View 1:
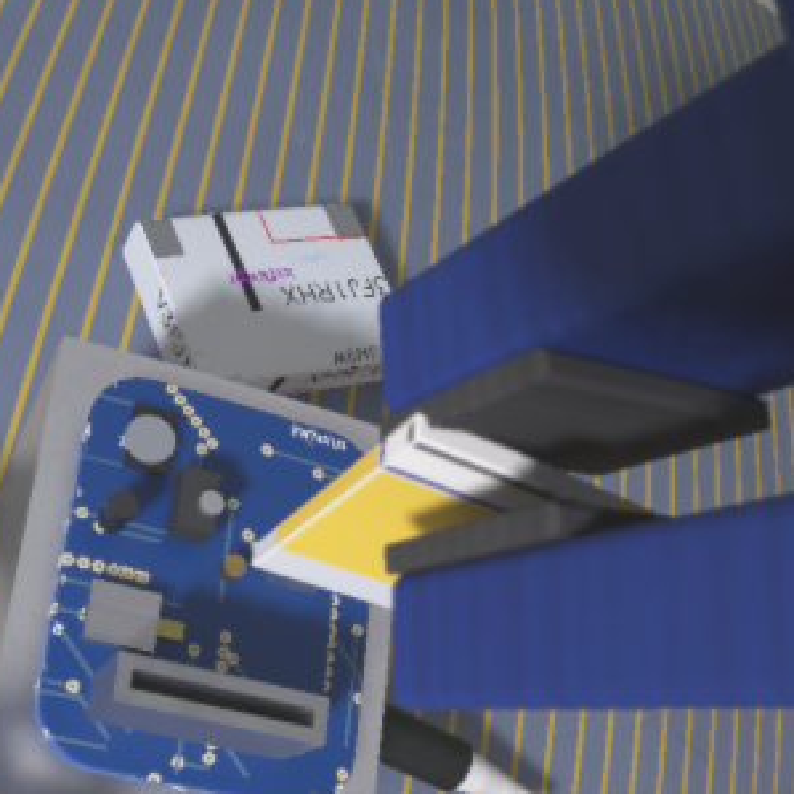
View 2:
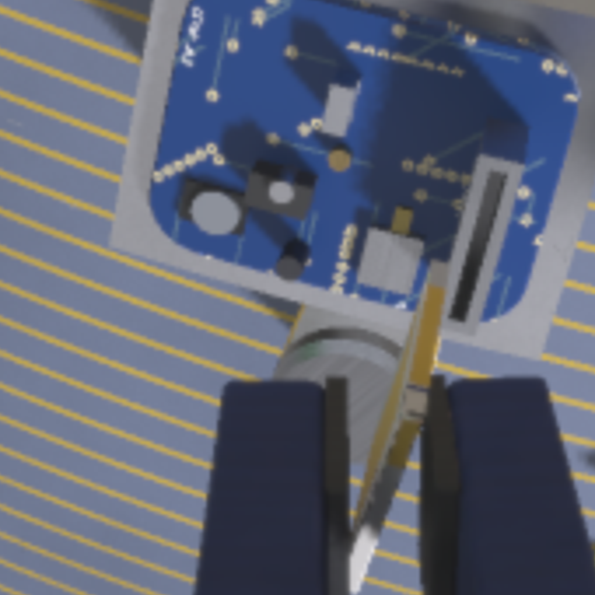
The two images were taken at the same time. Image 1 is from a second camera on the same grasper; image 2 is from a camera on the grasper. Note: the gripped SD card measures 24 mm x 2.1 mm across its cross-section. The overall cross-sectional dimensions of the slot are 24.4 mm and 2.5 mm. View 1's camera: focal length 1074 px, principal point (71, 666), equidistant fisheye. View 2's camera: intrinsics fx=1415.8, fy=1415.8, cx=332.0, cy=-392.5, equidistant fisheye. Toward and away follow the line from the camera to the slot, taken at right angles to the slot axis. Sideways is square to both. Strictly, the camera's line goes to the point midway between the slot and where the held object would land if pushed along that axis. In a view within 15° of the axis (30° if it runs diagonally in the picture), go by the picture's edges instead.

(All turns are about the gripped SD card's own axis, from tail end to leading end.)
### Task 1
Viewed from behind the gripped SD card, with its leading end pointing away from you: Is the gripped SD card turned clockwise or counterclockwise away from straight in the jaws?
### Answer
Clockwise

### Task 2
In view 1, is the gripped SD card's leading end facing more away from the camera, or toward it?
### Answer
Away
